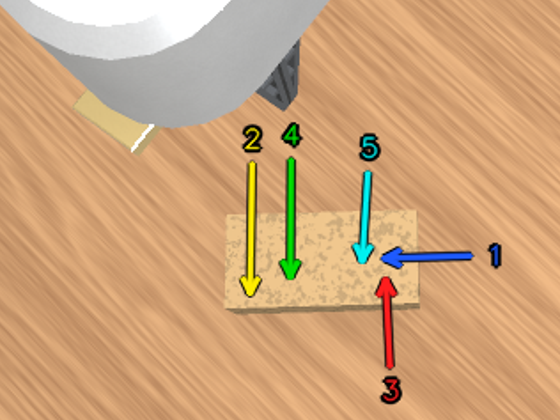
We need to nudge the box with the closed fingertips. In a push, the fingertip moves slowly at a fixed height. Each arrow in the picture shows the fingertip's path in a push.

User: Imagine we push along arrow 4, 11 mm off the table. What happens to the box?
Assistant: It slides, and turns counterclockwise by about 35° (seen from above).
